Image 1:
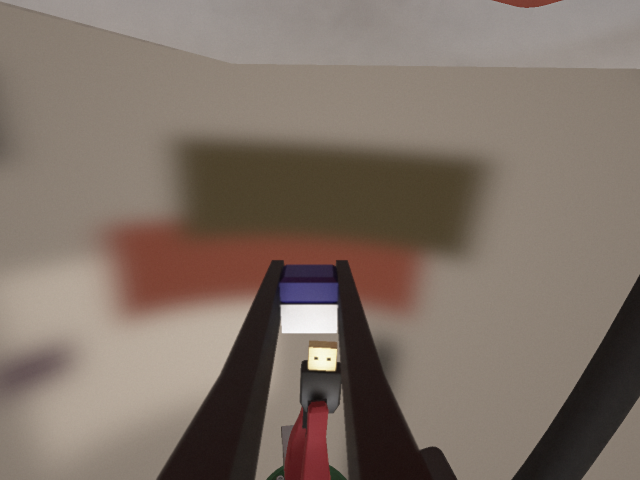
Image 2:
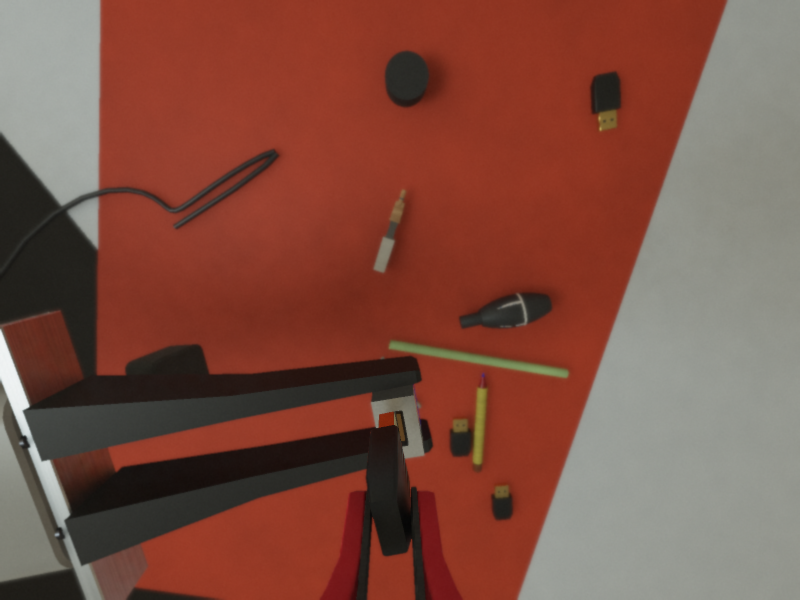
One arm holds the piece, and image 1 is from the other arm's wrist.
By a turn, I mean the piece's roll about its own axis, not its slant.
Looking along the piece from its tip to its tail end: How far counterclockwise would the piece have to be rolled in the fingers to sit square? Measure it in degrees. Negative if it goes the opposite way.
12
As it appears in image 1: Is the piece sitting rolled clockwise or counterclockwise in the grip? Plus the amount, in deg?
clockwise, 12 degrees
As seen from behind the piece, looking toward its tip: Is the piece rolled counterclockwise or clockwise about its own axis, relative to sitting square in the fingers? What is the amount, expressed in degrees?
counterclockwise, 12 degrees
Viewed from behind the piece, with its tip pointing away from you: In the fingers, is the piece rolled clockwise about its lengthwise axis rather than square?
no
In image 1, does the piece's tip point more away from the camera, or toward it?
toward
